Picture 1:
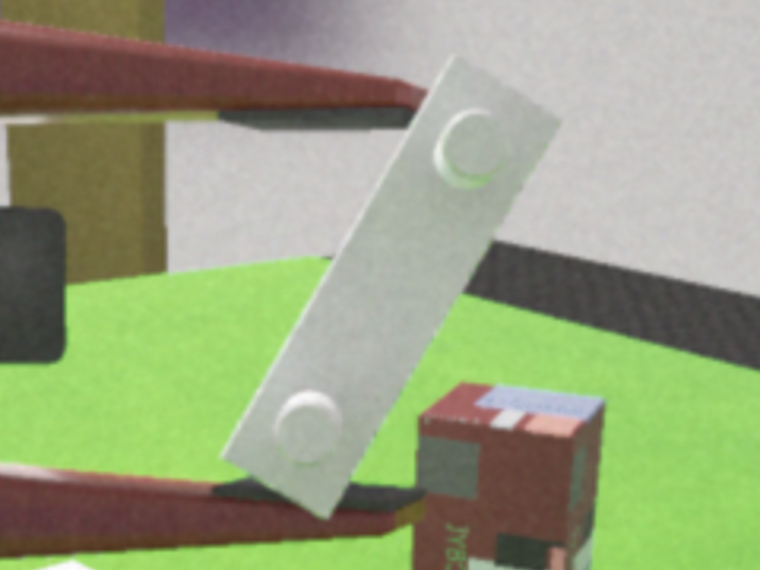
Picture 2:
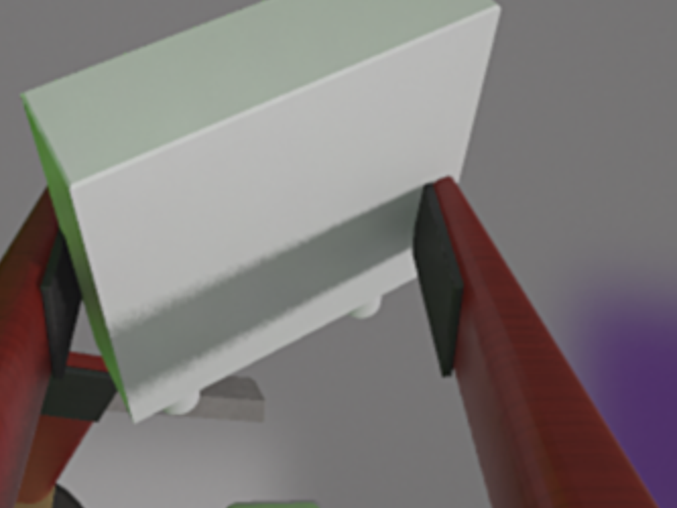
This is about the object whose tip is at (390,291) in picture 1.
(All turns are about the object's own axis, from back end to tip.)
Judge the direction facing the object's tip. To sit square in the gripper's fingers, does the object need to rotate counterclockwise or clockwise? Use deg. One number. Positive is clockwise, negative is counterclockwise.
-28.6
